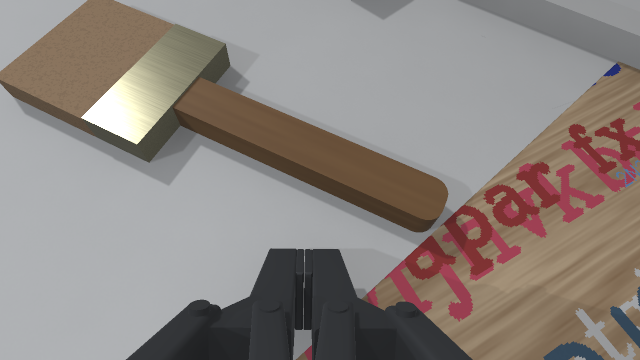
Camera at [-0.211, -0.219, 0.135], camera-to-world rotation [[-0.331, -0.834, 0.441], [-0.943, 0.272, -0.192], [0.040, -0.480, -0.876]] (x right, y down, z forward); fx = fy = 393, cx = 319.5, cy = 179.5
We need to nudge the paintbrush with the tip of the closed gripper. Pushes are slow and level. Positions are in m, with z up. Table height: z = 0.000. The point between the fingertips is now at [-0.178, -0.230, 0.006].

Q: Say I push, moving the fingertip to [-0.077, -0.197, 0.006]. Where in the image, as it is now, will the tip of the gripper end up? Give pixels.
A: [155, 77]

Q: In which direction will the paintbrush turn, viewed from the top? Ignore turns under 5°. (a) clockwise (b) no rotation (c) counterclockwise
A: b
